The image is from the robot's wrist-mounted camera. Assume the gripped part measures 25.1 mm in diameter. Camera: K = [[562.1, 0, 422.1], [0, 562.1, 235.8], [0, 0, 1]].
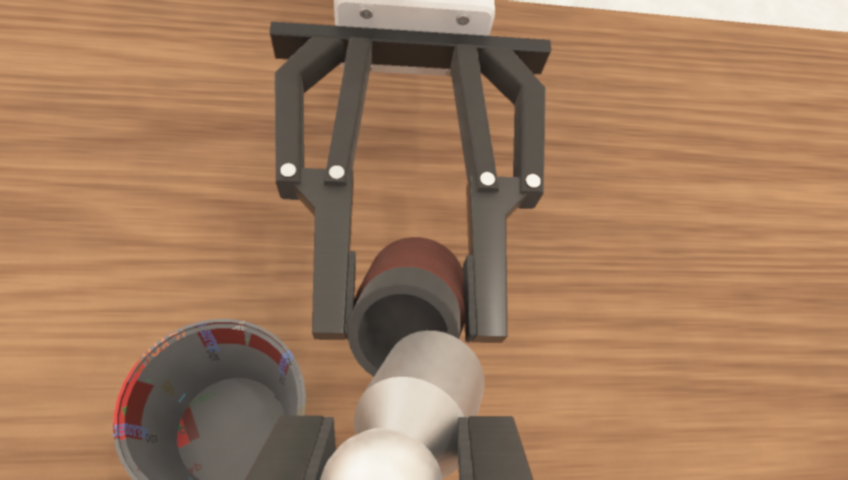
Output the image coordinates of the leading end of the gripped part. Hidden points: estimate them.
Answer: [434, 376]

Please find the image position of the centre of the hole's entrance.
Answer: [403, 336]

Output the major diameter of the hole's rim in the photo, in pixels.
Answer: 91

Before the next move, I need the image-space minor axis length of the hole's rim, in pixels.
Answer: 83

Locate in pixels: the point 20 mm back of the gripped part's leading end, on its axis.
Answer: [414, 421]

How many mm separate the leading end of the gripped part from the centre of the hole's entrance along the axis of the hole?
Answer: 17.0 mm

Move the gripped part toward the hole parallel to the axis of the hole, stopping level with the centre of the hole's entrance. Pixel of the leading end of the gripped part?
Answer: [438, 345]

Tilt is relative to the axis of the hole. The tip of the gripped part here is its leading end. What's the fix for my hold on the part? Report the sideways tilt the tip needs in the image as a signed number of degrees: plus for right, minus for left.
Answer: -9°

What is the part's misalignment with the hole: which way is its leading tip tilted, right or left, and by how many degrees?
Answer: Right, 9 degrees

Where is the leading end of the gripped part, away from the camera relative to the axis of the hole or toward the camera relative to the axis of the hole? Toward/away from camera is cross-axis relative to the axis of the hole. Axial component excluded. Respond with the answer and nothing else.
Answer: away

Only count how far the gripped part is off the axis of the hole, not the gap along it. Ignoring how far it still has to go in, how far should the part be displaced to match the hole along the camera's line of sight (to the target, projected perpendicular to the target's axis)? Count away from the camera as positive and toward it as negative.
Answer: -0.8 mm
